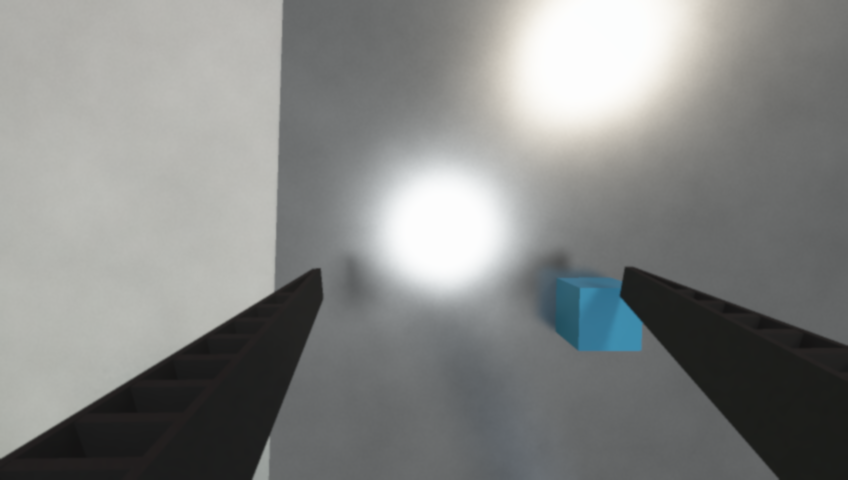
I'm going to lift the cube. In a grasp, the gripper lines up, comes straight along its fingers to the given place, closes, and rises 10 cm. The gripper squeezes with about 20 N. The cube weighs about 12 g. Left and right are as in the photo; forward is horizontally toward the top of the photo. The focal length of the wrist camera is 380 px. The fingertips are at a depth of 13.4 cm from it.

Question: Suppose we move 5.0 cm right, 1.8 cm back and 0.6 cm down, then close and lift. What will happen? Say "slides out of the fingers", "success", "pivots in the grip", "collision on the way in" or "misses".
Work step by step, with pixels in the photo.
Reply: Open fingertips: [463, 327] and [743, 325]
Their height above the table: 2.1 cm
Way in: clear.
The fingers overlap it by 0.4 cm from their tips.
Width at the pads: 2.2 cm
Once gripped, the pads press on it head-on.
Weight: about 12 g
Center of mass: [595, 311]
The pads can hold that.
Answer: success

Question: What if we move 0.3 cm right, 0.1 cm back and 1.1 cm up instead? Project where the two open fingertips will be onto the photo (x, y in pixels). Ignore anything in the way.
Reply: [323, 291] and [648, 289]

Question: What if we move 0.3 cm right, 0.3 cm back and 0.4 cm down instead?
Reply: [333, 289] and [624, 287]
